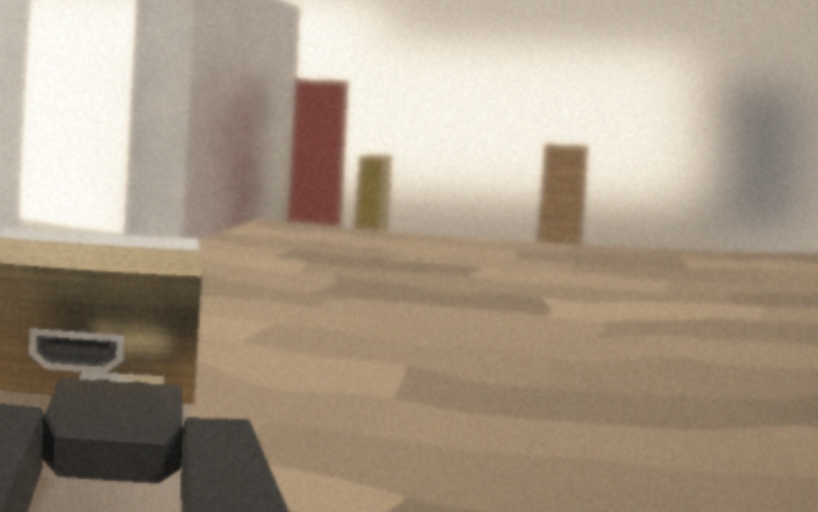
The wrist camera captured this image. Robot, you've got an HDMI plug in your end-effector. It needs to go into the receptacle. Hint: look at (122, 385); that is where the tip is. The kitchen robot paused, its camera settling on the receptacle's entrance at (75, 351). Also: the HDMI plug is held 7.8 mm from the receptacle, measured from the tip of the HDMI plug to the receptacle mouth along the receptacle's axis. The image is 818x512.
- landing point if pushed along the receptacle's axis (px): (124, 371)
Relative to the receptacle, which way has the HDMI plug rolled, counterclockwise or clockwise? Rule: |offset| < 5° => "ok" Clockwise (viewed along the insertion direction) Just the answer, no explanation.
ok
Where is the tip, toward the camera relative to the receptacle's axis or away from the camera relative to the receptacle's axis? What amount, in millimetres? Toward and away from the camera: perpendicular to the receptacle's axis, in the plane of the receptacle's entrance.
away, 1.2 mm
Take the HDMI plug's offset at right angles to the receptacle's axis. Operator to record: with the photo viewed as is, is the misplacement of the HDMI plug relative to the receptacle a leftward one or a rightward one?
Rightward
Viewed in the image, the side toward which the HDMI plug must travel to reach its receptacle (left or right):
Left
